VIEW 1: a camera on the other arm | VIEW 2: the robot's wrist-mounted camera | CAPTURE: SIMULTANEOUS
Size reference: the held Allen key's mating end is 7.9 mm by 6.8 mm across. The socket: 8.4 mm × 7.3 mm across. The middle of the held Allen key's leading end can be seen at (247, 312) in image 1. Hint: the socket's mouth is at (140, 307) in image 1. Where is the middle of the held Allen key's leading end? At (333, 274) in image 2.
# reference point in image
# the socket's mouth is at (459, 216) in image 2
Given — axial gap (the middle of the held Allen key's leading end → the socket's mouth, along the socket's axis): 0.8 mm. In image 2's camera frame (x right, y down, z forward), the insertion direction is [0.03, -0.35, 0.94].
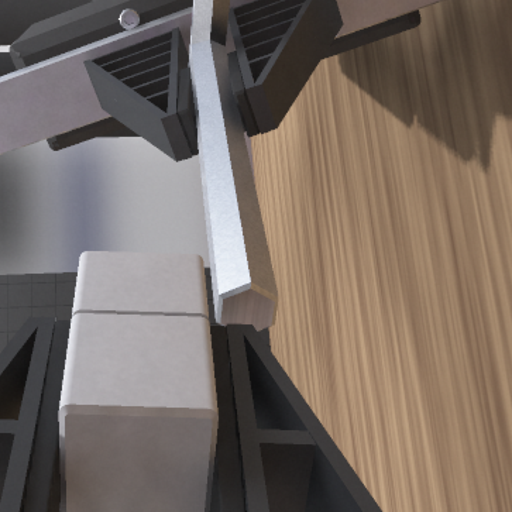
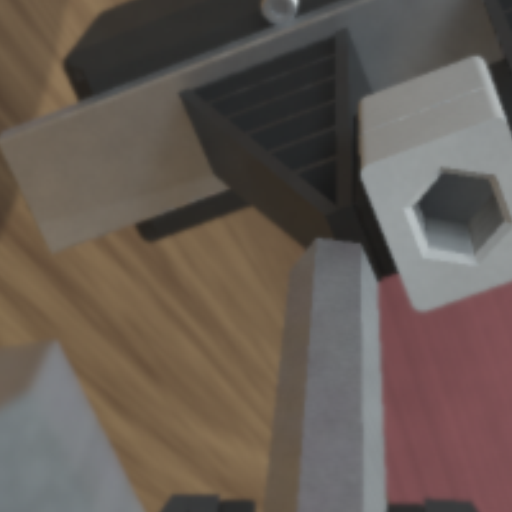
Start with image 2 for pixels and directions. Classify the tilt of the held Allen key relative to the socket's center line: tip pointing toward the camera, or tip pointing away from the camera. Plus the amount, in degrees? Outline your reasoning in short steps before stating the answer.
If it were straight, the held Allen key would be seen about 21° from end-on
It's seen about 21° from end-on
Its tail end leans 21 - 21 = 0°
Final answer: 0°
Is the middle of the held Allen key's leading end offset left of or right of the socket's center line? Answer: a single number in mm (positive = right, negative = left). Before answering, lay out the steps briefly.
Tip at (333, 274), socket at (459, 216)
Gap along the axis ≈ 0.8 mm
Pushed straight in, it lands at (333, 271)
Its miss has a component of 130.0 px left
Scale that way ≈ 11.2 px/mm
Offset = 130.0 / 11.2 = 11.6 mm
Final answer: -11.6
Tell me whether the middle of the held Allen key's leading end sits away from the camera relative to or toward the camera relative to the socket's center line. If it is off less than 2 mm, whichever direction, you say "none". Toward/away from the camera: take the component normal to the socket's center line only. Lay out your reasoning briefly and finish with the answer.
Image 2: tip at (333, 274), socket at (459, 216)
Image 1: tip at (247, 312), socket at (140, 307)
Let g be the gap along the axis, d the offset away from image 2's camera, and s the offset to the right in image 2
s ≈ -11.6 mm
In image 2 it looks 2.7 mm out along the axis: 0.33 g + 0.94 d + 0.12 s = 2.7
In image 1 it looks -0.3 mm out along the axis: 0.6 g - 0.77 d - 0.21 s = -0.3
Solving: g = 0.7 mm, d = 4.1 mm
Final answer: away
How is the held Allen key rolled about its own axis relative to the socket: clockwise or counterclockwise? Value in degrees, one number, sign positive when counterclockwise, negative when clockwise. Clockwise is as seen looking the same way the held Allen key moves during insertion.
1
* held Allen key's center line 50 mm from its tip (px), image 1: (218, 124)
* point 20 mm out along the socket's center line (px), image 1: (142, 216)
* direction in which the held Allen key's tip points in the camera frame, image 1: [-0.02, 0.48, -0.88]
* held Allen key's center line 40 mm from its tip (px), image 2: (325, 490)
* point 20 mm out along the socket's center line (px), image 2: (477, 302)
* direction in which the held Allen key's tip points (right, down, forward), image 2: [0.04, -0.34, 0.94]
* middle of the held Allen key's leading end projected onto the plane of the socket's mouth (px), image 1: (248, 316)
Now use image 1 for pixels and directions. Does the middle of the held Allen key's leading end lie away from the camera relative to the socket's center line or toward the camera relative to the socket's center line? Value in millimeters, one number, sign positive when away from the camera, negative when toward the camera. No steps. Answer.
2.2
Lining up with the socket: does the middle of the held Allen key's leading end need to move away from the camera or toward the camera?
toward
